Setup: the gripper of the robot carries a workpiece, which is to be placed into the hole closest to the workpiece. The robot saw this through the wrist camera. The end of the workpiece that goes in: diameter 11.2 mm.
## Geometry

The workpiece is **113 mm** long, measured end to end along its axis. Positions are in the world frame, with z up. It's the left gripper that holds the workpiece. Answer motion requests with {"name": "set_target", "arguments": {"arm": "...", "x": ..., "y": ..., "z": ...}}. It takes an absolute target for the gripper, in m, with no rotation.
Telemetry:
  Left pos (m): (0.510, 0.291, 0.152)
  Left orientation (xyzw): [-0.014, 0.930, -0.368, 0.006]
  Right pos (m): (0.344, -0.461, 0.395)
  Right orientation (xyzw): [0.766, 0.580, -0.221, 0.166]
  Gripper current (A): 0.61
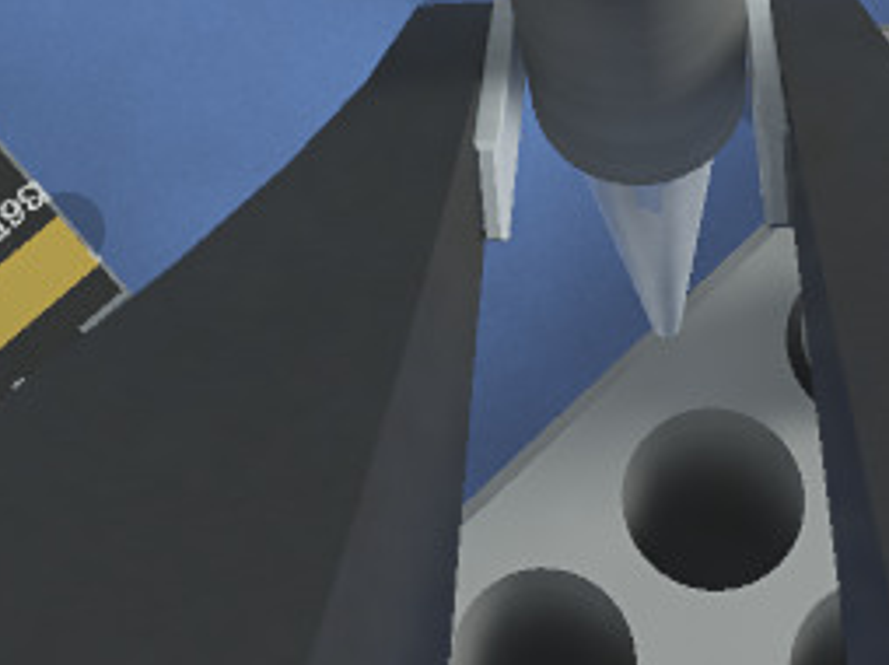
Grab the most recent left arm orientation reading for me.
[-0.014, 0.930, -0.368, 0.006]
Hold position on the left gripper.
{"name": "set_target", "arguments": {"arm": "left", "x": 0.510, "y": 0.291, "z": 0.152}}
